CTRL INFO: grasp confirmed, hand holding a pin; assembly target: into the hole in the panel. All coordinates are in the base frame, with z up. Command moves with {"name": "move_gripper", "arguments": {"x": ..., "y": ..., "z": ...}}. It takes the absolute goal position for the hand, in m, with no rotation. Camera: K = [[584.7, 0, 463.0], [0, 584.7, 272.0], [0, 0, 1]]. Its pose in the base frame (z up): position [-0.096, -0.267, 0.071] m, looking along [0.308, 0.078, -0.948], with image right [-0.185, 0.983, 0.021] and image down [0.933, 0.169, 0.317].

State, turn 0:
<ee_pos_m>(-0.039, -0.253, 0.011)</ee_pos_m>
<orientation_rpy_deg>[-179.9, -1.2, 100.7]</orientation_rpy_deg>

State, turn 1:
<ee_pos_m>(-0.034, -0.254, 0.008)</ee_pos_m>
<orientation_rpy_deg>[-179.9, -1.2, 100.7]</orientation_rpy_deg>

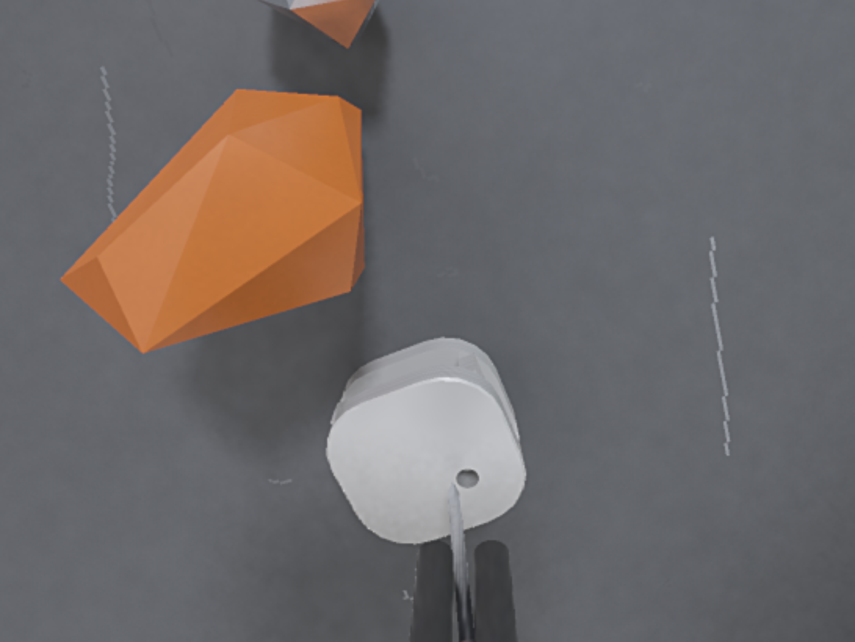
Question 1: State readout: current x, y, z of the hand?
(-0.034, -0.254, 0.008)
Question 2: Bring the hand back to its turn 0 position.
{"name": "move_gripper", "arguments": {"x": -0.039, "y": -0.253, "z": 0.011}}
